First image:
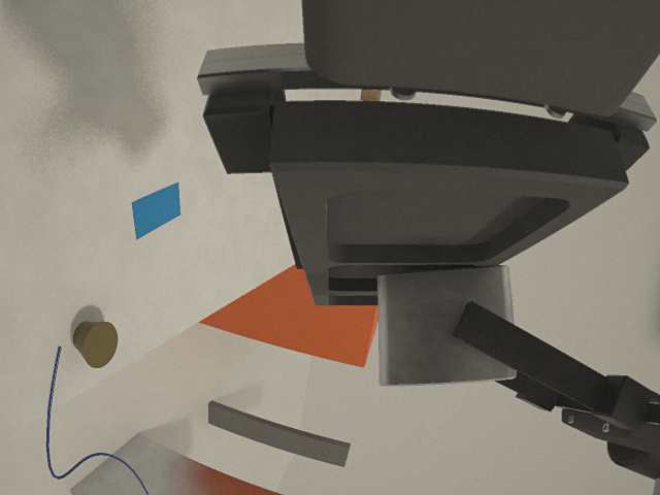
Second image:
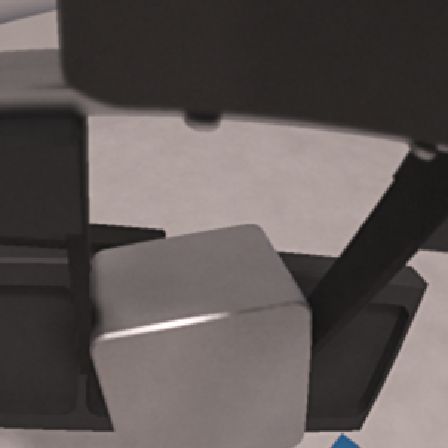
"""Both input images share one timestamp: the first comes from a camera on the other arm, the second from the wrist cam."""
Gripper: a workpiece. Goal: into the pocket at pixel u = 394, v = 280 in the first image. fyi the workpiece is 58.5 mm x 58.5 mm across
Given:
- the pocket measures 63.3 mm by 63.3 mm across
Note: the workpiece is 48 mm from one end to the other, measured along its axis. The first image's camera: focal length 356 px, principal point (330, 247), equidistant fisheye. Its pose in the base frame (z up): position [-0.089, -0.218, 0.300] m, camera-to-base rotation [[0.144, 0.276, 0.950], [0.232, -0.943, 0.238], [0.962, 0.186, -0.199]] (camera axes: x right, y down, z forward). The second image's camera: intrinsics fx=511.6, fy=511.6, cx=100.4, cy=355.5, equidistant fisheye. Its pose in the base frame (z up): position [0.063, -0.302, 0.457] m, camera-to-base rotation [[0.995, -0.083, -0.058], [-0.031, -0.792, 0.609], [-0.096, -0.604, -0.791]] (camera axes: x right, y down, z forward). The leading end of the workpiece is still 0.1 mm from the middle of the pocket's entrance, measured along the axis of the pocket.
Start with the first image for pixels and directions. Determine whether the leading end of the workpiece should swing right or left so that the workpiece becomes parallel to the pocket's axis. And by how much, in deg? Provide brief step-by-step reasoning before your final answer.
Leading end at (441, 281)
30 mm back along its center line: (444, 341)
If it were straight, that would be at (444, 341)
The difference has a component of 0.0 px right
At about 2.04 px/mm, that's 0.0 / 2.04 = 0.0 mm
Its back end leans asin(0.0 / 30) = 0° that way
=> 0°

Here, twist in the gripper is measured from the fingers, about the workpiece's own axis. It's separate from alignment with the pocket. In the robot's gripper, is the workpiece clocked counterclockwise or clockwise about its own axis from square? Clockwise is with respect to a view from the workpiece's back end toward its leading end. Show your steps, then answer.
Across its leading end, its midline runs from (385, 284) to (496, 277)
Square in the fingers, that would run from (385, 282) to (493, 279)
So it's rolled about 13° counterclockwise
=> Counterclockwise

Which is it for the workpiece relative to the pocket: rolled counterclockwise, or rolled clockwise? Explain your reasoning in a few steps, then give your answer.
Across its leading end, its midline runs from (385, 284) to (496, 277)
Matched to the pocket, that would run from (385, 282) to (492, 279)
So it's rolled about 15° counterclockwise
=> Counterclockwise

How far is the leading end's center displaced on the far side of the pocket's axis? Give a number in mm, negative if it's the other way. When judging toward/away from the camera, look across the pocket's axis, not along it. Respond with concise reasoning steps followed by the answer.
The first image: leading end at (441, 281), pocket at (394, 280)
The second image: leading end at (187, 307), pocket at (169, 360)
Let g be the gap along the axis, d the offset away from the first image's camera, and s the offset to the right in the first image
s ≈ 22.8 mm
In the first image it looks 1.6 mm out along the axis: 0.98 g + 0.18 d - 0.01 s = 1.6
In the second image it looks 9.7 mm across the axis (right is positive): 1.0 d + 0.01 s = 9.7
Solving: g = 0.1 mm, d = 9.5 mm
=> 9.5
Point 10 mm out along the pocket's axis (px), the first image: (395, 301)
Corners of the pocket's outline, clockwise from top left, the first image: (327, 265), (482, 264), (438, 289), (328, 291)
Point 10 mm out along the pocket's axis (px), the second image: (172, 377)
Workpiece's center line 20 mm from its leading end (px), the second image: (196, 342)
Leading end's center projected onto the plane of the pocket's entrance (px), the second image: (187, 307)
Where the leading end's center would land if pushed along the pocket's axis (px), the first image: (441, 280)

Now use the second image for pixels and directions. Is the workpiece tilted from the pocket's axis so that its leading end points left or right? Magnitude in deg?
0°
